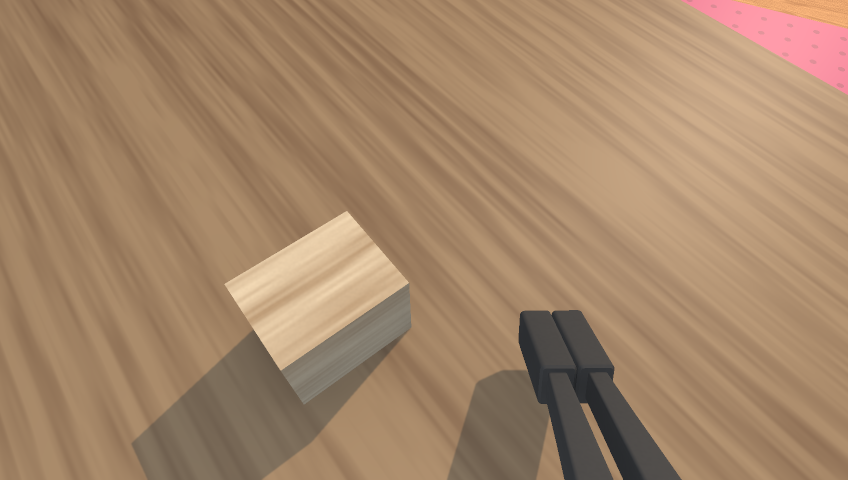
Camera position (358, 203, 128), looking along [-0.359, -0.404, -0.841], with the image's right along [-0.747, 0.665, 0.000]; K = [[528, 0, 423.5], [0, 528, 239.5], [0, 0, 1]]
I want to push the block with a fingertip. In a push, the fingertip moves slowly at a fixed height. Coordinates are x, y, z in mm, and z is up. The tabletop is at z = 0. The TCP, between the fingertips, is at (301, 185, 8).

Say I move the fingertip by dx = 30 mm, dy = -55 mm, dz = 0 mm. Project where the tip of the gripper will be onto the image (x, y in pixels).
(316, 250)

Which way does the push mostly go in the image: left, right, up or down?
left

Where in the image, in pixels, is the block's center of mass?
(325, 307)

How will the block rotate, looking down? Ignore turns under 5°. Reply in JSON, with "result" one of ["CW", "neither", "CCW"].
{"result": "CCW"}

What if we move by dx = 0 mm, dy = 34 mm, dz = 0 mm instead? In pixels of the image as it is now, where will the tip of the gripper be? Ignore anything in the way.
(667, 433)
